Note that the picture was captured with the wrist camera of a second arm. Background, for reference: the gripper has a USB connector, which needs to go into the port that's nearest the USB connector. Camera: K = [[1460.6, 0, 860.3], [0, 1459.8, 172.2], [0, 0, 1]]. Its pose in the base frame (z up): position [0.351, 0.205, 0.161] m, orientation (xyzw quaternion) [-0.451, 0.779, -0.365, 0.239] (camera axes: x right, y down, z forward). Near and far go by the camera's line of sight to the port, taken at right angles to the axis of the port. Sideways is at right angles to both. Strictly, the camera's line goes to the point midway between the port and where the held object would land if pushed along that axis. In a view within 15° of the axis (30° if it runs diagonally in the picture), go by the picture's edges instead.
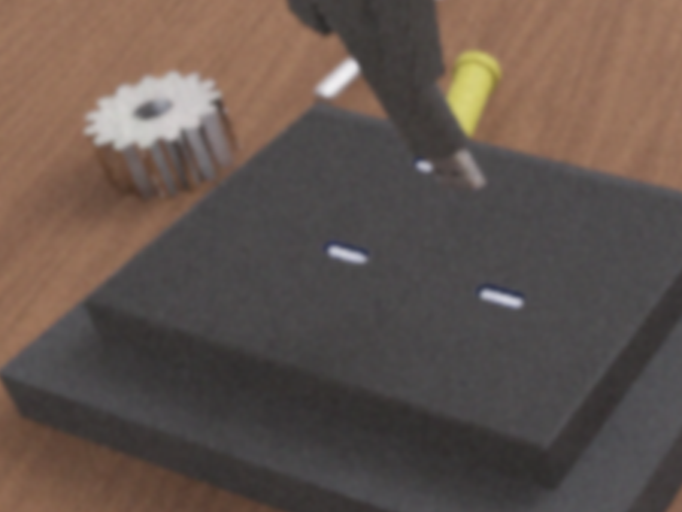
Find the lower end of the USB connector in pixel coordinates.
(463, 184)

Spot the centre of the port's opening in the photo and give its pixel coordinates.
(500, 294)

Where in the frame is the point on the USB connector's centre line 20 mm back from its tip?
(396, 73)

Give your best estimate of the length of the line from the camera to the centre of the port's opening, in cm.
23.2 cm

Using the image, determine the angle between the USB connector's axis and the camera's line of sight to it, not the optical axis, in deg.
63

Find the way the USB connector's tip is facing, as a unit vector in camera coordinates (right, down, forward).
[0.32, 0.77, 0.55]

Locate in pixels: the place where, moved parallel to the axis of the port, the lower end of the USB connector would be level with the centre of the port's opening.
(491, 288)

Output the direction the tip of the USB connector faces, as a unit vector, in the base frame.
[-0.18, -0.22, -0.96]

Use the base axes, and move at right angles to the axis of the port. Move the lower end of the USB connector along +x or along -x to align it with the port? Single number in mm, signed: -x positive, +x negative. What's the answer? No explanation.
2.2

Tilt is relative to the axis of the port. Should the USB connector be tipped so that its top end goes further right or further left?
right

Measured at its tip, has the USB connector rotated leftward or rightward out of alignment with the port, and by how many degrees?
Rightward, 14°

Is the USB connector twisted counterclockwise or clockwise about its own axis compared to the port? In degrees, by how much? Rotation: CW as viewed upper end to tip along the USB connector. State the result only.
6 degrees clockwise

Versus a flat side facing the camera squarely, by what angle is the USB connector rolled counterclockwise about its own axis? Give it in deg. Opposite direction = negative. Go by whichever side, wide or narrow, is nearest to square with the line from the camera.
32

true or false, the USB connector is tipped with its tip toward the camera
true

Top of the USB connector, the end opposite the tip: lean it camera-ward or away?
Camera-ward

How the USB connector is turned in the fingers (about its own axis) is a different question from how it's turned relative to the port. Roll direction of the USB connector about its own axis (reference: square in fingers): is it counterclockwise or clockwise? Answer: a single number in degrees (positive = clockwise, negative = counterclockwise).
-11

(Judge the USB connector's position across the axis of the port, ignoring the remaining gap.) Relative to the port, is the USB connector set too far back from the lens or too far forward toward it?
Too far back from the lens, 2.0 mm.

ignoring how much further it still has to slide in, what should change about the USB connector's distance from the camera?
make it closer

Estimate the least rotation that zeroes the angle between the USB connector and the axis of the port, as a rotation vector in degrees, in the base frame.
[13, -10, 0]
